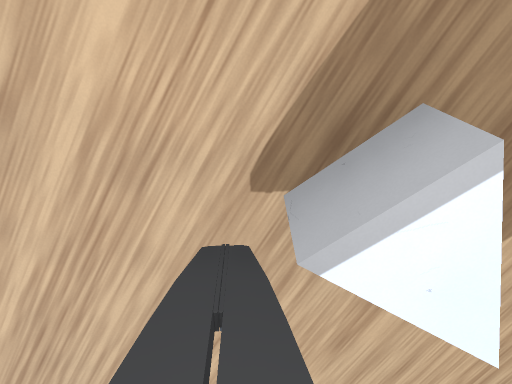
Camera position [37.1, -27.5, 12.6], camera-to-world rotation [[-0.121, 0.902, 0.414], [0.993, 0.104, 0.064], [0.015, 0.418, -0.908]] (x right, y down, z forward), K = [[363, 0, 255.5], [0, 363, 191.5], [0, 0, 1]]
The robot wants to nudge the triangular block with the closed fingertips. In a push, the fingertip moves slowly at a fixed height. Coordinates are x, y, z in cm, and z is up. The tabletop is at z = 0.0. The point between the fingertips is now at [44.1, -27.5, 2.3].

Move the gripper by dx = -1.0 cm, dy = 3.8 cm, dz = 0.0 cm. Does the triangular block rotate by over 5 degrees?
Yes.

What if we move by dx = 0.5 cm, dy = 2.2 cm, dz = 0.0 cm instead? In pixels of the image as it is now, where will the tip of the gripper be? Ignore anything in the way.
[288, 271]

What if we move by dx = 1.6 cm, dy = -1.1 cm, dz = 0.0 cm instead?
[191, 288]

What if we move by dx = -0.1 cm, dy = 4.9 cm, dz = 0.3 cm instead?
[372, 269]

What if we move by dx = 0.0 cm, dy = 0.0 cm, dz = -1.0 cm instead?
[227, 236]
